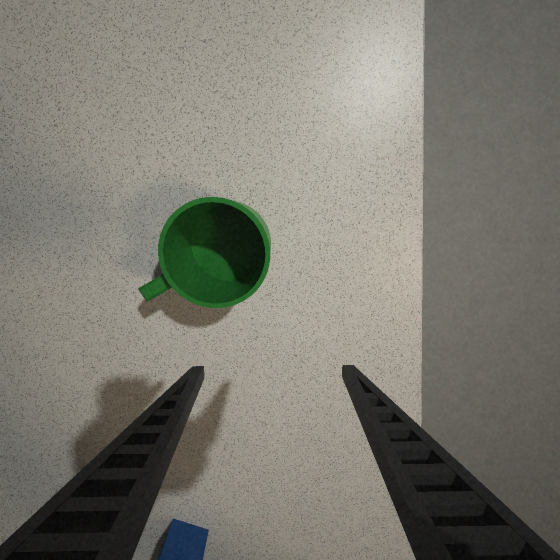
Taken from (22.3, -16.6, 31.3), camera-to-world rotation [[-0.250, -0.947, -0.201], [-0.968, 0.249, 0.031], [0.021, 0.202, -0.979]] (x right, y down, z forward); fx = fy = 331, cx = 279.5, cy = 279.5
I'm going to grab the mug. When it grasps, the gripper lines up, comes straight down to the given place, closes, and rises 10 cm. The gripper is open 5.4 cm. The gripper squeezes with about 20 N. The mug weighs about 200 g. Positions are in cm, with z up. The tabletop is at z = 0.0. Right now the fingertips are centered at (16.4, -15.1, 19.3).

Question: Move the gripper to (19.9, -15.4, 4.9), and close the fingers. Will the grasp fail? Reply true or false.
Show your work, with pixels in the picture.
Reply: Open fingertips: (232, 245) and (299, 245)
Their height above the table: 4.9 cm
Way in: clear.
The fingers overlap it by 3.5 cm from their tips.
Width at the pads: 0.2 cm
Once gripped, the pads press on it head-on.
Weight: about 200 g
Center of mass: (218, 250), 4.3 cm horizontally from the middle of where it's gripped
The pads can hold that.
Answer: false

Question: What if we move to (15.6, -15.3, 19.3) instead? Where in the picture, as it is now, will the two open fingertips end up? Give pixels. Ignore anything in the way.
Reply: (216, 387) and (352, 386)

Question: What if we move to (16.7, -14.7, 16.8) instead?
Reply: (206, 342) and (322, 341)

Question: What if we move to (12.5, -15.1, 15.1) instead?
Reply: (241, 399) and (341, 398)
